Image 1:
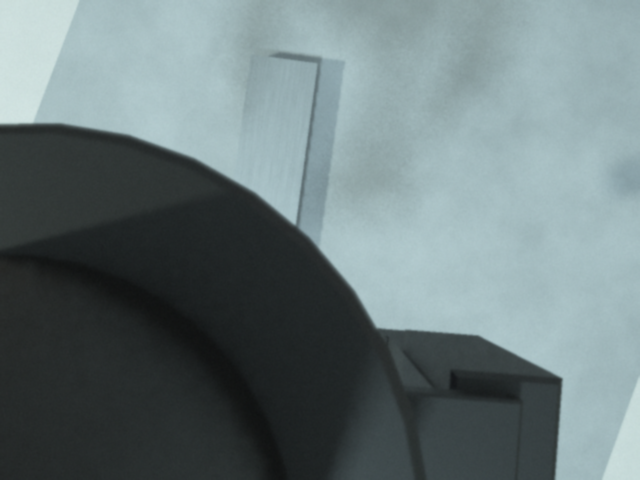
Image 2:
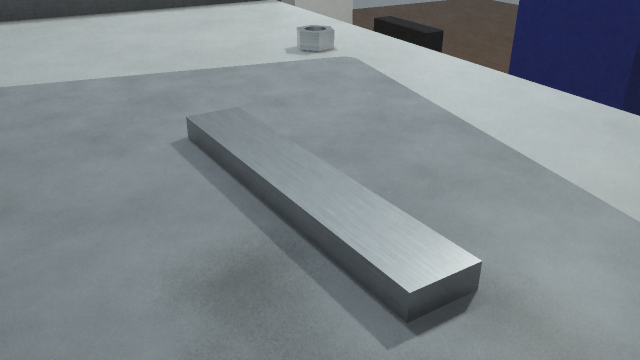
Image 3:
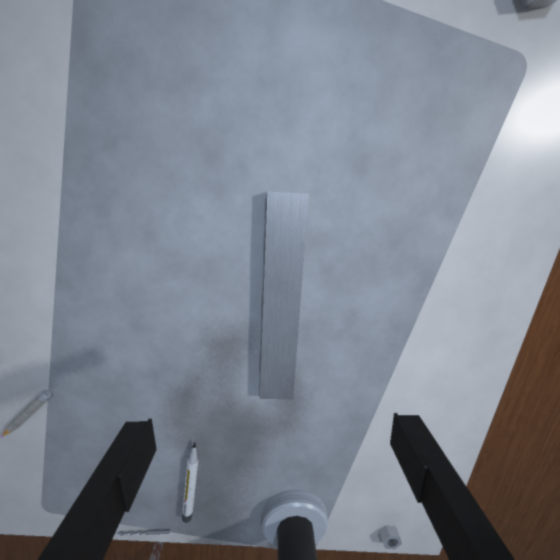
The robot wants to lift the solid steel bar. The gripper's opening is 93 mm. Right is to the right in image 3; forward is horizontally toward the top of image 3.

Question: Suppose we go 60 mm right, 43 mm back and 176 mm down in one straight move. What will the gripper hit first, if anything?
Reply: Nothing
